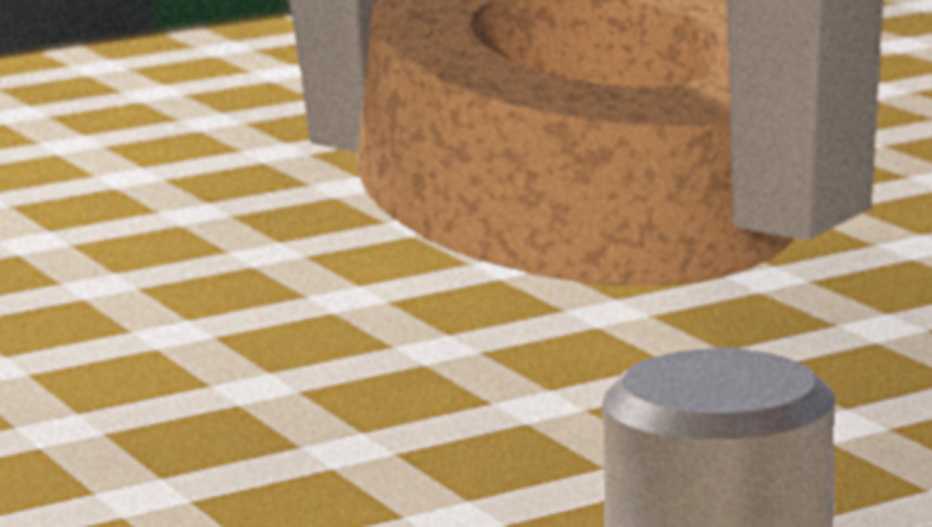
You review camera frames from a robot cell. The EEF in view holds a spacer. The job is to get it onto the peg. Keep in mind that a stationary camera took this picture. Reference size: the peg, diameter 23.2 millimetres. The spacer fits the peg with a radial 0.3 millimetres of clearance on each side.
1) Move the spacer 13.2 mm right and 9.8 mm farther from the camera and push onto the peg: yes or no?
No. Swing the spacer's upper end 9° left and 7° farther from the camera, pivoting on its leading end. Then make that move, and slide it straight on.

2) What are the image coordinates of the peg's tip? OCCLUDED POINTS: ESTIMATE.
[718, 379]

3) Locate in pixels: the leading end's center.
[578, 189]

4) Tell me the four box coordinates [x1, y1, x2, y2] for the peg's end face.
[622, 348, 814, 412]

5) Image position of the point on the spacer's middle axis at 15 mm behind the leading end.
[600, 38]

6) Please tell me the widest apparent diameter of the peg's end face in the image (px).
193 px

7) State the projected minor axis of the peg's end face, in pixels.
65 px

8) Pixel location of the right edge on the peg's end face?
[814, 378]

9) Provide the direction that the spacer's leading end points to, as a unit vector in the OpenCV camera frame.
[-0.11, 0.88, 0.47]

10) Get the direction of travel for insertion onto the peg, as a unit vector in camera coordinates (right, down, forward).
[0.04, 0.94, 0.35]

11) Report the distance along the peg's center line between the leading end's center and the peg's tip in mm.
22.6 mm

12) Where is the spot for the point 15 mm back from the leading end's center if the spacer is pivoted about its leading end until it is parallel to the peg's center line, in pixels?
[574, 31]

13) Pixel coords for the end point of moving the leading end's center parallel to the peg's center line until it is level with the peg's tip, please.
[583, 415]
